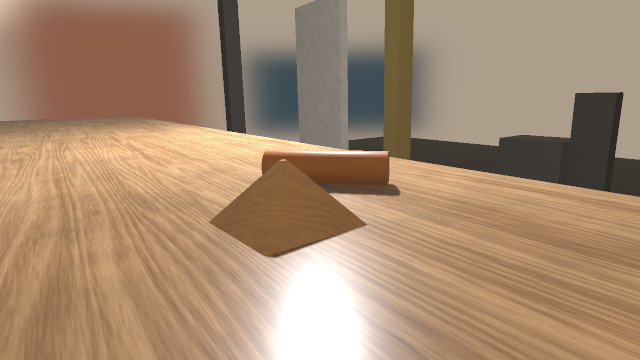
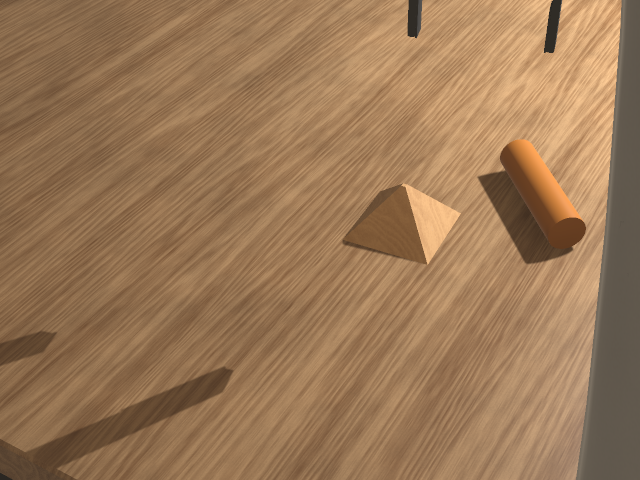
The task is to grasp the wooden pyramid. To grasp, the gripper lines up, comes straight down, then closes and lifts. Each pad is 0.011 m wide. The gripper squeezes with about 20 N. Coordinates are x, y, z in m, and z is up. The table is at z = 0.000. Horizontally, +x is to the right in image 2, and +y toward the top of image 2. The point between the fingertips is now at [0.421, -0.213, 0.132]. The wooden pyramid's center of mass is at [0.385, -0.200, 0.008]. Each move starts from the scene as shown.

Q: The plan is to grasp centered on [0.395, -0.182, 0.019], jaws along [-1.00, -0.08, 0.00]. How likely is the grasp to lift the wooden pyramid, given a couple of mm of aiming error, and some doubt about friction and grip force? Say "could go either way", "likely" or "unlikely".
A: unlikely

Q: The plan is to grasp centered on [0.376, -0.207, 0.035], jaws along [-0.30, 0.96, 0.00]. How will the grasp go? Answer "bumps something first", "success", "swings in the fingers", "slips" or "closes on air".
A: closes on air

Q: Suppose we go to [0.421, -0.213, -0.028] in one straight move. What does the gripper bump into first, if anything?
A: The wooden pyramid

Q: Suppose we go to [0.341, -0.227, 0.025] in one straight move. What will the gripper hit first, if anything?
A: Nothing
